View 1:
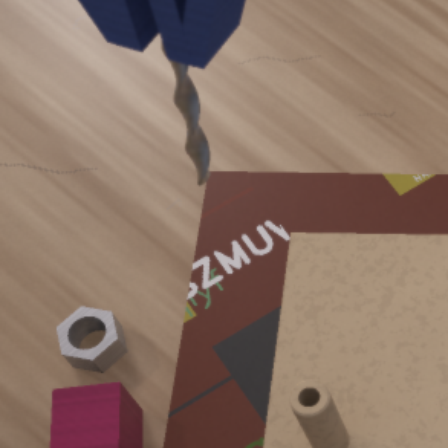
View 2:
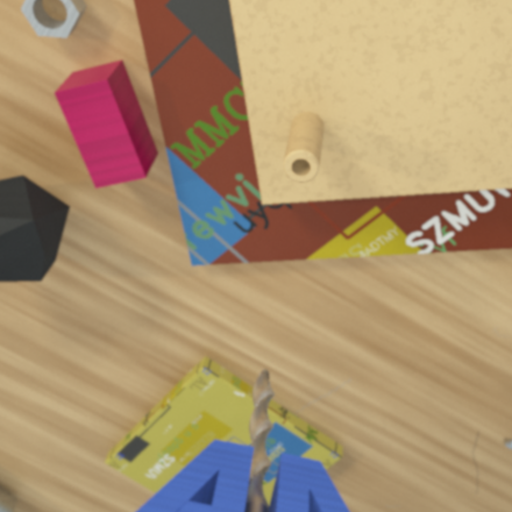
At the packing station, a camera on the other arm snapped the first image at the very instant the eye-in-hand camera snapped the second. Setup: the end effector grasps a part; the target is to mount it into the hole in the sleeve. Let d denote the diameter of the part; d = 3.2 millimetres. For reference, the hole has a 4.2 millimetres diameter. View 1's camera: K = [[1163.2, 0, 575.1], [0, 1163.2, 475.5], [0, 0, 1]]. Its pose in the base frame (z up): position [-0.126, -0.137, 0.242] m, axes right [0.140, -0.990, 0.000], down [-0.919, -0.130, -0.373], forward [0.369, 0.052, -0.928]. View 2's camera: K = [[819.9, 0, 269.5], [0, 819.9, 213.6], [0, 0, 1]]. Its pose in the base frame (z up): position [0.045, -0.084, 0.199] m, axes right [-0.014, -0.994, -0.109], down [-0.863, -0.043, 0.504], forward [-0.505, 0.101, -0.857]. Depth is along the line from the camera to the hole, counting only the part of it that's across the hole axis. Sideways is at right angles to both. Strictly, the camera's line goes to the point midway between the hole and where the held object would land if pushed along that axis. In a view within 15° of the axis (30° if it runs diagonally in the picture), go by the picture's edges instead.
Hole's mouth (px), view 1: (309,397)
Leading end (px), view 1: (203,177)
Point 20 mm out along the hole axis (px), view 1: (285,347)
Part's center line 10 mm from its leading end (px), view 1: (190,120)
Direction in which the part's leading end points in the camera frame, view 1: [-0.10, 0.53, 0.84]
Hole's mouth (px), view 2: (301,167)
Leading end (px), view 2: (264,378)
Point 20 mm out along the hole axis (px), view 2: (293,213)
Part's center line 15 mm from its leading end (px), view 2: (260,438)
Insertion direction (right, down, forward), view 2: [0.11, -0.50, 0.86]
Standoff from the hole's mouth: 68.7 mm
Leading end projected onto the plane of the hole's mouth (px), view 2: (300,165)
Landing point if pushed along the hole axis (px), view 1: (309,395)

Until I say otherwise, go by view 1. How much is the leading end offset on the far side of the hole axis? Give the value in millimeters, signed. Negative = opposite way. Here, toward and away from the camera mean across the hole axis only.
+0.3

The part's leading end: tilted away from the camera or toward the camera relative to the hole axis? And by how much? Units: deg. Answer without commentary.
6.5° toward

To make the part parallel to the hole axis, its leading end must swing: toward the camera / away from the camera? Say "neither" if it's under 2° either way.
Away

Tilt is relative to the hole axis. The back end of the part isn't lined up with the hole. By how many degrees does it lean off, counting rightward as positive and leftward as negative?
+10.1°

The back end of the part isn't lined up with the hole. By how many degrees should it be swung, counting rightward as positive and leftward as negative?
-10.1°
